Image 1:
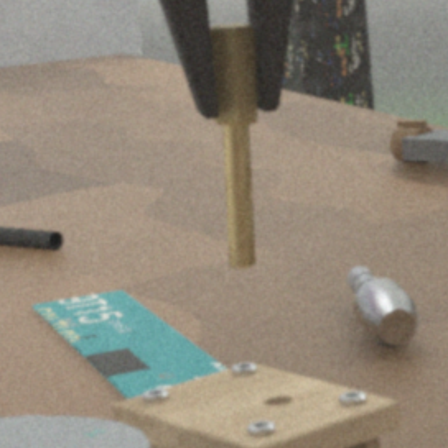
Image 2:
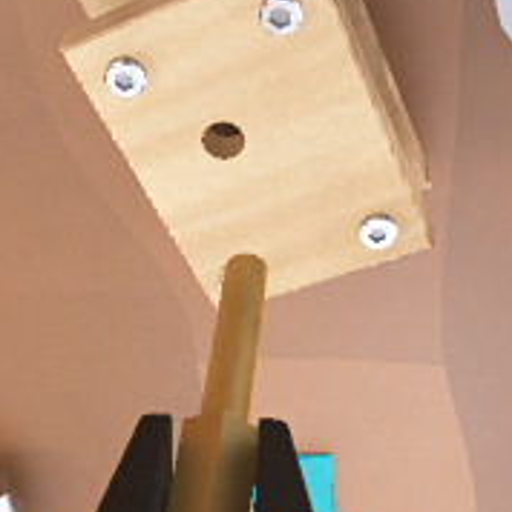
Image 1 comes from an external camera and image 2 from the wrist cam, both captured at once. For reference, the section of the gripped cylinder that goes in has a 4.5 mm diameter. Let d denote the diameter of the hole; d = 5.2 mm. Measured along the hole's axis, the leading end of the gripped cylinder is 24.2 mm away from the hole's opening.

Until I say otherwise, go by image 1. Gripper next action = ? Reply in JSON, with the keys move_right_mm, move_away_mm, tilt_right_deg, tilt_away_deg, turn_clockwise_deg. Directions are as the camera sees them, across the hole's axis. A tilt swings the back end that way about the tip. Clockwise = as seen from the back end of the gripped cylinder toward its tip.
{"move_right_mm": 4.0, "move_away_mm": 1.3, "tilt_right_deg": -2, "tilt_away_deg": -1, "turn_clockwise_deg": 0}
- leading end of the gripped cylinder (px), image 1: [242, 266]
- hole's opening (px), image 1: [278, 400]
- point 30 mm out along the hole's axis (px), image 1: [263, 229]
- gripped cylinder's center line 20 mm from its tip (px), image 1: [237, 149]
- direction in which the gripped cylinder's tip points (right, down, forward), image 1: [0.04, 0.99, 0.09]
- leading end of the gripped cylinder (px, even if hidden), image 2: [247, 267]
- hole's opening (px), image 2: [223, 140]
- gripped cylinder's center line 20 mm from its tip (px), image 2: [226, 401]
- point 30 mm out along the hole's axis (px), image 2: [203, 305]
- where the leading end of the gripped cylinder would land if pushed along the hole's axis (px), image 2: [258, 137]
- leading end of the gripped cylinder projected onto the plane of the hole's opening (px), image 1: [255, 405]
